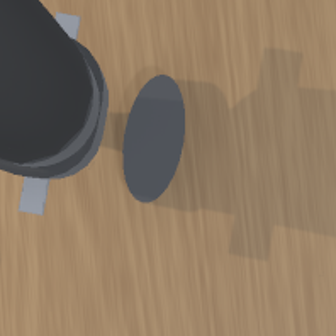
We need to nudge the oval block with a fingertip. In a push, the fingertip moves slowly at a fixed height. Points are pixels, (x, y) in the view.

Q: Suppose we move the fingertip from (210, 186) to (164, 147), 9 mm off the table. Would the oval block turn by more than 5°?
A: No
